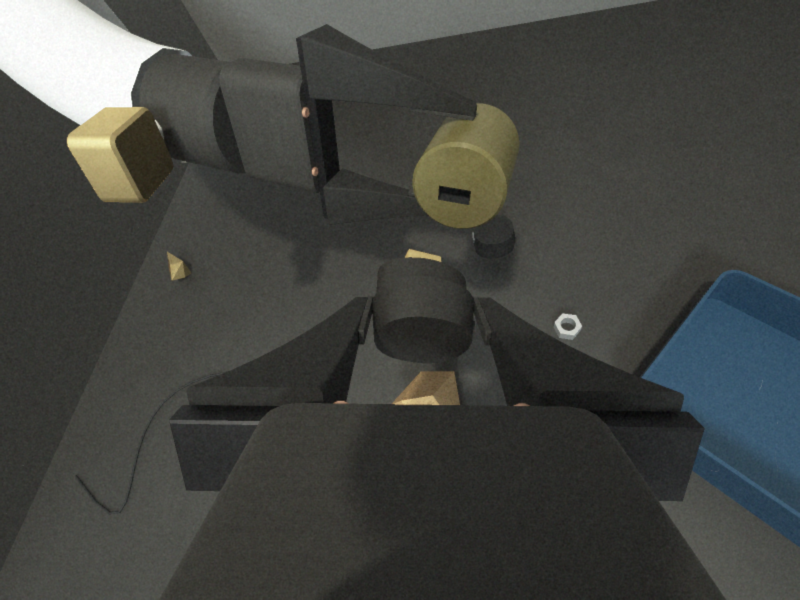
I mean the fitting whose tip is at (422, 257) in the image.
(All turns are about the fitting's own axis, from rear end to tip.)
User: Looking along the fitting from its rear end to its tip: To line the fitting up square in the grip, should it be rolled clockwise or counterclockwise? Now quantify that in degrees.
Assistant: 19.3 degrees counterclockwise

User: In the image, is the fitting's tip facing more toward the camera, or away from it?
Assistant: Away
